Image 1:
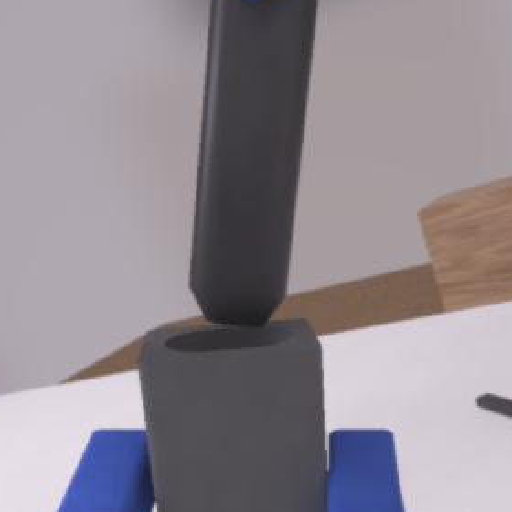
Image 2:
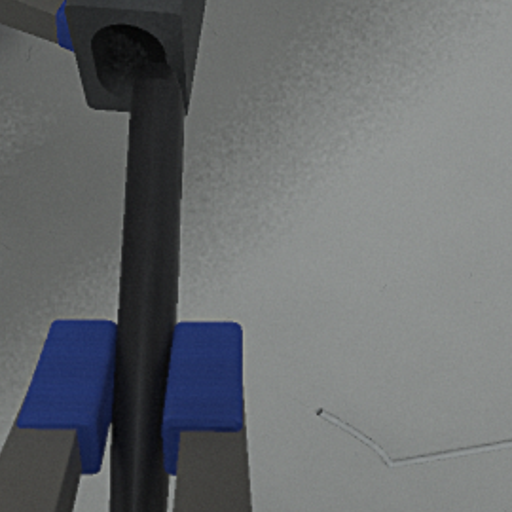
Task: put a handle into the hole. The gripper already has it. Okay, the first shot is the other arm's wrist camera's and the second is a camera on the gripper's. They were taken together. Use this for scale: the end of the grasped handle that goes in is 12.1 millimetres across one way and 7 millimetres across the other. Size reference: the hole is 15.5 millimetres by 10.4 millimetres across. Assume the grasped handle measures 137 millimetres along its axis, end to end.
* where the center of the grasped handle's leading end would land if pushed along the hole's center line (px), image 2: [160, 72]

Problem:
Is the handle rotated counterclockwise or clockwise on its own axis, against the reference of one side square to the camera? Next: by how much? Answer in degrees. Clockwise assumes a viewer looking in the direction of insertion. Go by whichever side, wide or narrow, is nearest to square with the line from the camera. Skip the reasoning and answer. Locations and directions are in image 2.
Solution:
7° counterclockwise

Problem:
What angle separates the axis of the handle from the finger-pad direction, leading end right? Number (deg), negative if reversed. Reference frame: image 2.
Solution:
0
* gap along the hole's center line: 1 mm
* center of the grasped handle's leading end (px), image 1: [235, 323]
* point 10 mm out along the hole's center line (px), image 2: [118, 121]
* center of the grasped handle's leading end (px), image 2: [159, 77]
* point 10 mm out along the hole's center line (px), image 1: [221, 254]

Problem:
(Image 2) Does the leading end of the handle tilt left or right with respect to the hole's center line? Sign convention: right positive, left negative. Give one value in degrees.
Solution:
-7

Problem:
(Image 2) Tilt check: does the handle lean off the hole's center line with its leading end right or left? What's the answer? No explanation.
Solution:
left

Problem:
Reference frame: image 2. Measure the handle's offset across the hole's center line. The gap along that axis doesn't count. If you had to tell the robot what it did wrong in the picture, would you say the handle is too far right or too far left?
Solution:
I'd say it's too far right.
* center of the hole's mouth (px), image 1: [229, 338]
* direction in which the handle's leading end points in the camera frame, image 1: [-0.12, 0.97, 0.22]
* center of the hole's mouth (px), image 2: [130, 65]

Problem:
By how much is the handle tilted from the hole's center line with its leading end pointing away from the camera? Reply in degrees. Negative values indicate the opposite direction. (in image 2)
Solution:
-9

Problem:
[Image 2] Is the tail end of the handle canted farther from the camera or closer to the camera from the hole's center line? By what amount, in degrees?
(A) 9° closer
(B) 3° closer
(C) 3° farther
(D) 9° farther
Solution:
D
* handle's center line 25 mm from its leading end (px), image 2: [151, 244]
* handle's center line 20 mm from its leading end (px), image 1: [250, 157]
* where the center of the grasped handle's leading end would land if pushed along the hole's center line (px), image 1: [235, 329]

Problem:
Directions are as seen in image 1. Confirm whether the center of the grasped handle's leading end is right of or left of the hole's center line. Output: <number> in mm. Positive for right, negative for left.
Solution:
1

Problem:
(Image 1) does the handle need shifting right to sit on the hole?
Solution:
no
